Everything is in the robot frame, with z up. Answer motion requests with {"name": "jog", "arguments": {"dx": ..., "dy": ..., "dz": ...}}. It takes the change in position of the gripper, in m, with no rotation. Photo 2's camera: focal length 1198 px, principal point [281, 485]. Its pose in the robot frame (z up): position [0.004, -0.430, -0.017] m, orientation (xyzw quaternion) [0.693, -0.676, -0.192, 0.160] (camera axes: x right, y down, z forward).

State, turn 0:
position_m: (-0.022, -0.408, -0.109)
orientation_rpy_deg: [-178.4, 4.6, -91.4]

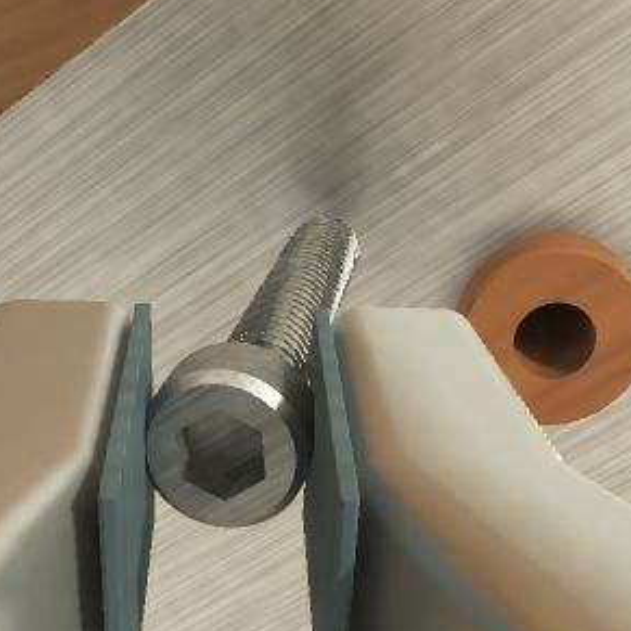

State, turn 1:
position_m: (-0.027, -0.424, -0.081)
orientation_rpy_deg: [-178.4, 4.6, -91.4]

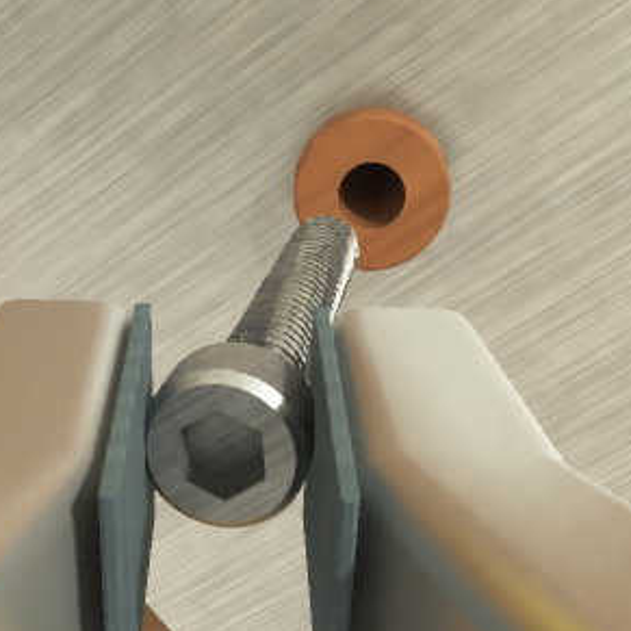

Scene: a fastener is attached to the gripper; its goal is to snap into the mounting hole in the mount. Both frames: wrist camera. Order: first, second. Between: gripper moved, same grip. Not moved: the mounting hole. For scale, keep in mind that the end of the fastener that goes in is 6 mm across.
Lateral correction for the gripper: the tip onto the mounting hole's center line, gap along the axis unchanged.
{"name": "jog", "arguments": {"dx": -0.004, "dy": -0.005, "dz": 0.000}}
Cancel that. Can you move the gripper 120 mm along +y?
{"name": "jog", "arguments": {"dx": 0.000, "dy": 0.120, "dz": 0.000}}
